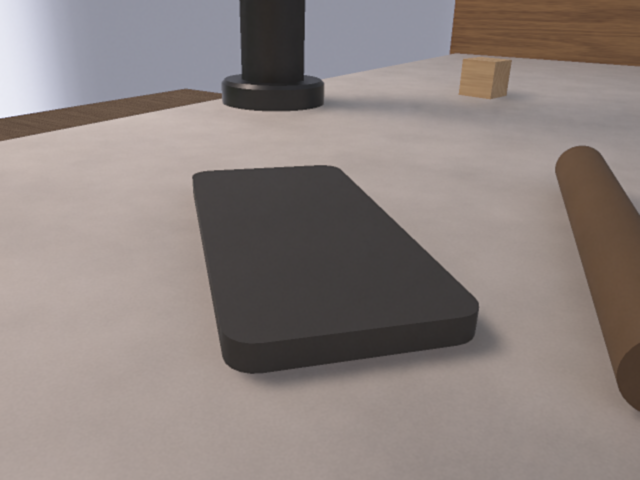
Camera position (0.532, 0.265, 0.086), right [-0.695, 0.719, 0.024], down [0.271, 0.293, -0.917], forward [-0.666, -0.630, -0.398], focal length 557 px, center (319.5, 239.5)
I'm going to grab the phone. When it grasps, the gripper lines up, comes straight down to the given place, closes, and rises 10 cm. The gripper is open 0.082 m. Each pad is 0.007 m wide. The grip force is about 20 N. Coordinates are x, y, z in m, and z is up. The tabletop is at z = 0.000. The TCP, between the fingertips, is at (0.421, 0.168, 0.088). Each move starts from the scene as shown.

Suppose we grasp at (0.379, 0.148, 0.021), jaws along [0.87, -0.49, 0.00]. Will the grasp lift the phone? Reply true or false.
false

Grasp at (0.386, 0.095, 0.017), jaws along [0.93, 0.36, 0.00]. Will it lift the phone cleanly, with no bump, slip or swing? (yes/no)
no

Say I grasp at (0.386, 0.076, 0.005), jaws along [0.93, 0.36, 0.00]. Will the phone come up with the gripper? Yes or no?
No

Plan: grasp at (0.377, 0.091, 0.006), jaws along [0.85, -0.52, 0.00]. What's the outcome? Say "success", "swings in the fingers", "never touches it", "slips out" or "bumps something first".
success

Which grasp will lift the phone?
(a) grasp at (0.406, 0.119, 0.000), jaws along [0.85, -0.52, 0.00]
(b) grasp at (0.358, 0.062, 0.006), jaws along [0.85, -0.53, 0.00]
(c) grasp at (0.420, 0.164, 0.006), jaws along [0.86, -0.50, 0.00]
(c)

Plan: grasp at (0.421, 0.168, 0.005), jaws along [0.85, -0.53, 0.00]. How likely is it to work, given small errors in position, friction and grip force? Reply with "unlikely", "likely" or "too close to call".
likely

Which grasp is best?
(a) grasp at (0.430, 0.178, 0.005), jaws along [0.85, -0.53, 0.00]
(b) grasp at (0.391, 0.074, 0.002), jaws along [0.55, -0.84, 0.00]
(a)

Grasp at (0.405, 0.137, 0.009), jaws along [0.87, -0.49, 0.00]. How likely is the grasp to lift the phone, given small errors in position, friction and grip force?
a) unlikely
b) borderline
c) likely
b
